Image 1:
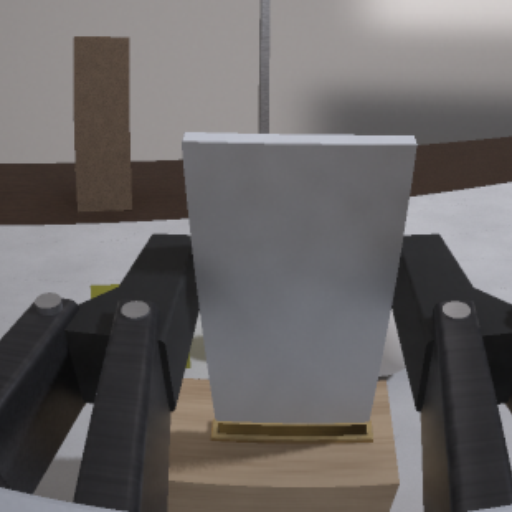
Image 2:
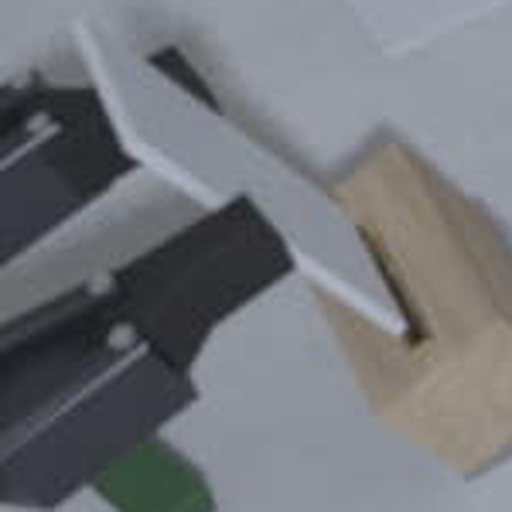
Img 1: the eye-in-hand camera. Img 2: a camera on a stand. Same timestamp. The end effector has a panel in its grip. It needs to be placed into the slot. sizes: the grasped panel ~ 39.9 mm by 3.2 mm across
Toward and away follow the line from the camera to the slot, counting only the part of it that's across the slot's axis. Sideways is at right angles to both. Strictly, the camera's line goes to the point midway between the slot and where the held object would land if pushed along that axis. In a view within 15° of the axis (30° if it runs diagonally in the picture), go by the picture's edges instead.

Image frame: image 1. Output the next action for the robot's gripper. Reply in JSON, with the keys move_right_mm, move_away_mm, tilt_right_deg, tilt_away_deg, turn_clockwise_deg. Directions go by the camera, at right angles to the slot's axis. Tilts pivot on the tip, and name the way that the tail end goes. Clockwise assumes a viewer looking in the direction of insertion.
{"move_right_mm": 0.0, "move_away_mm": -0.1, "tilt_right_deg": 0, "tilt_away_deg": 0, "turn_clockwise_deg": 0}
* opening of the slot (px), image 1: (292, 430)
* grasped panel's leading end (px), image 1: (292, 418)
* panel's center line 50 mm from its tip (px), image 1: (295, 293)
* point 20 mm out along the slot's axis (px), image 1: (293, 391)
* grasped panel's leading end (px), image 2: (370, 271)
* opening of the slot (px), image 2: (387, 283)
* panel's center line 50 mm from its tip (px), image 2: (228, 170)
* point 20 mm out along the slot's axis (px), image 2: (334, 246)
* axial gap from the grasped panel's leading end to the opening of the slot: 6.5 mm
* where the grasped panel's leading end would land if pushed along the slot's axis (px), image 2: (387, 283)
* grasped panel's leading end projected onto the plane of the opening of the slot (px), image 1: (292, 430)
